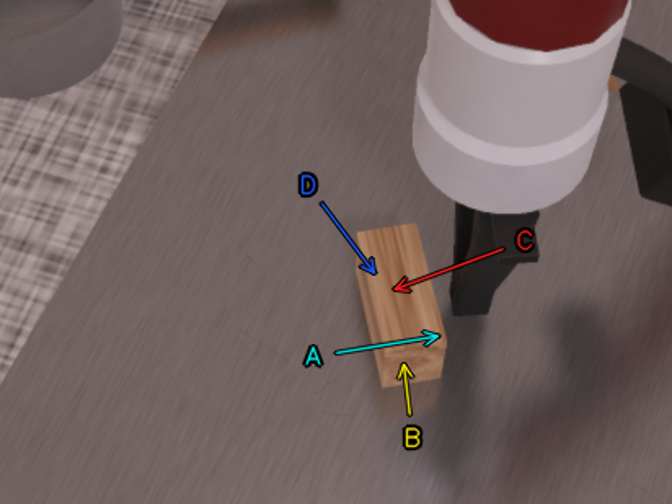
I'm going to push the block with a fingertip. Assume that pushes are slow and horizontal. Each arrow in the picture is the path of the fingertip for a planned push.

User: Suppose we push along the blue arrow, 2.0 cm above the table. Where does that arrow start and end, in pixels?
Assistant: From [322, 203] to [374, 272]

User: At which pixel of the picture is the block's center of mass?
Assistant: [399, 305]

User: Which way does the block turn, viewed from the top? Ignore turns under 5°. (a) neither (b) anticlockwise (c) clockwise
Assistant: a
